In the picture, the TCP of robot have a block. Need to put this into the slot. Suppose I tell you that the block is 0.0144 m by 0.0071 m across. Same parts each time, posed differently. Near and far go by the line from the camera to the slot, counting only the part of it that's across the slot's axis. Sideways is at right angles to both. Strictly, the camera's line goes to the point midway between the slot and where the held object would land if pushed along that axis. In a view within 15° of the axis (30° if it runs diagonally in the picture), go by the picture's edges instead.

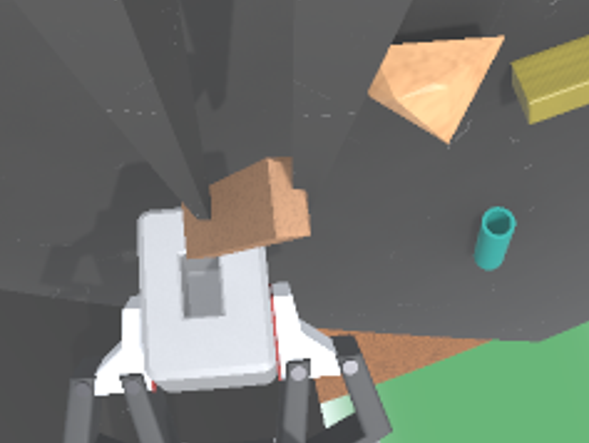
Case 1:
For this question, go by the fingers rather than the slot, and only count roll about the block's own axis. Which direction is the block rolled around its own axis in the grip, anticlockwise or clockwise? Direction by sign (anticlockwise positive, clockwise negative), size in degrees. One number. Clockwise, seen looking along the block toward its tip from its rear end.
9
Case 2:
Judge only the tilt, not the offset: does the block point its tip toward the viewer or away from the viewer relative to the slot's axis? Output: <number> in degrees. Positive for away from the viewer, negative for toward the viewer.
21
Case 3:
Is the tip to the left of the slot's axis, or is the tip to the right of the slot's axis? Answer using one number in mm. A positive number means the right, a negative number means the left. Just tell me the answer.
4
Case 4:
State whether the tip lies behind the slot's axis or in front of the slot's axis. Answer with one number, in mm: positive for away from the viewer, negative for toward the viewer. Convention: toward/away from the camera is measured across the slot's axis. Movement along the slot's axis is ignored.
4

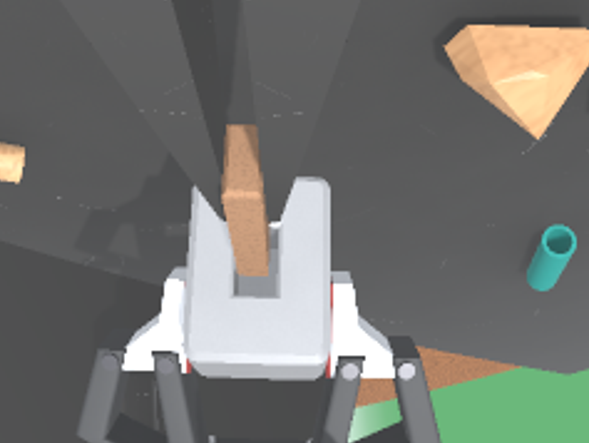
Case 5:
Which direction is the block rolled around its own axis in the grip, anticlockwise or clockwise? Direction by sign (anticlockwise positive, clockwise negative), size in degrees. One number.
0
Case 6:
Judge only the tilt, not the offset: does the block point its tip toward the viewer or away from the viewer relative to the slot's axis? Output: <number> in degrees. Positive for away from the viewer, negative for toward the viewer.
0
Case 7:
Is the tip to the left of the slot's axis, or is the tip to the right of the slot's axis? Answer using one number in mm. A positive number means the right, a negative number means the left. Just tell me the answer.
0
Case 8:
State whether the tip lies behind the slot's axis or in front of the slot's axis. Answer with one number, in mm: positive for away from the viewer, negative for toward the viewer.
0

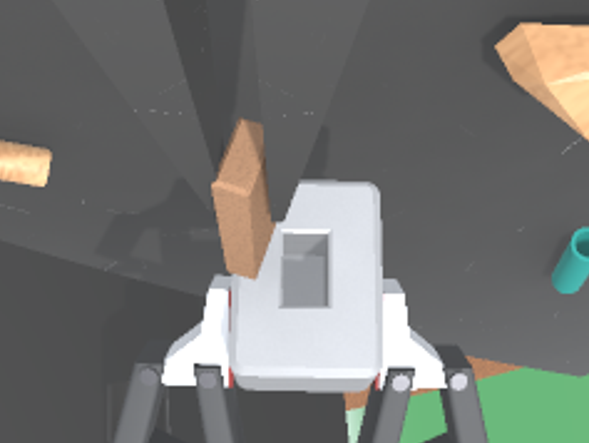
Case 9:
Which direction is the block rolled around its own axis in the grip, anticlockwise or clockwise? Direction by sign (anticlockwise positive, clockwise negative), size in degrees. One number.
-17
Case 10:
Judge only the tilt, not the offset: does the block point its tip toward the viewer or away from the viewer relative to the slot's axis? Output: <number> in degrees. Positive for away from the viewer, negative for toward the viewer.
-1
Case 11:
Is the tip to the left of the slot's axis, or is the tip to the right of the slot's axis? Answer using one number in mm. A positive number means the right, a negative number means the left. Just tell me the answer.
-13
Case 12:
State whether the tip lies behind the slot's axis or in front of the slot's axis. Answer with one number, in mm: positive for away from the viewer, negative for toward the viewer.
4

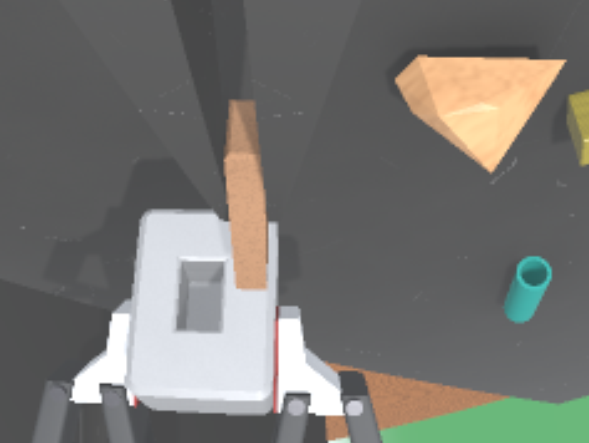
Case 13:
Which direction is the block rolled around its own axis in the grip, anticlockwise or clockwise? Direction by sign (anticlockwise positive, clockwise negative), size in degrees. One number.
0
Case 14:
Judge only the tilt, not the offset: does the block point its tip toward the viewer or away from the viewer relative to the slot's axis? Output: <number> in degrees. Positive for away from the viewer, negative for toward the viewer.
-10
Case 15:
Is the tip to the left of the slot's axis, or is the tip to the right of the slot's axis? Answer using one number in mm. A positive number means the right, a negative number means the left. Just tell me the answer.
14
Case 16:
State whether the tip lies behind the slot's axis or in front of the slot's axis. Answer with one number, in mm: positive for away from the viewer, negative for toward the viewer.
0
